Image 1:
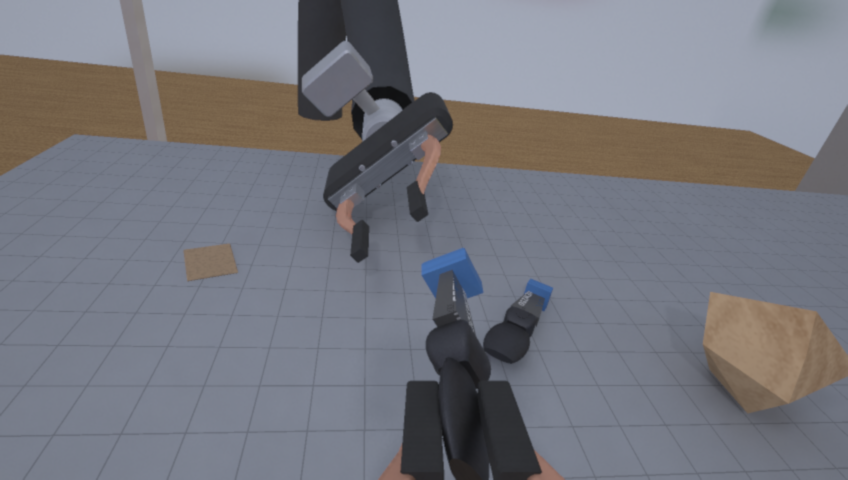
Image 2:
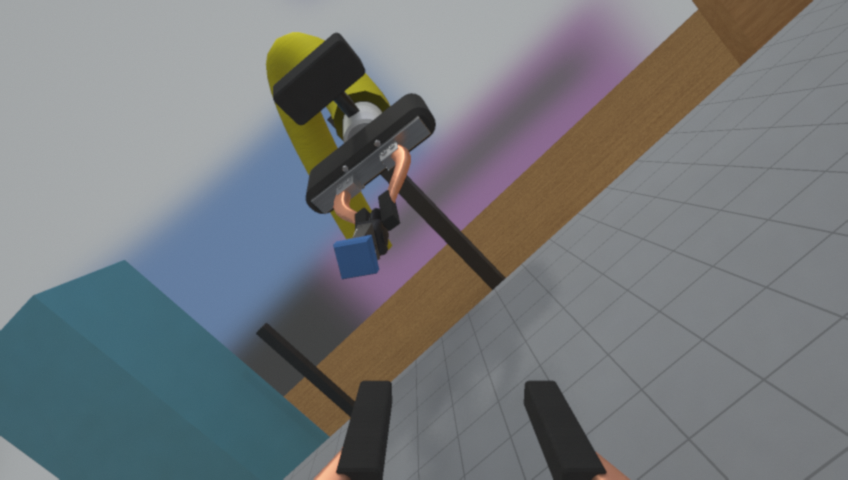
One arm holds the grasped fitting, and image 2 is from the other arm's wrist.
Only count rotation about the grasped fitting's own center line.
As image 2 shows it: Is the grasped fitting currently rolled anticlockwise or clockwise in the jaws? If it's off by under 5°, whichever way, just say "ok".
clockwise
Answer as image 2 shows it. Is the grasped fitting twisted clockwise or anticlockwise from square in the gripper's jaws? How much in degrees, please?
25° clockwise
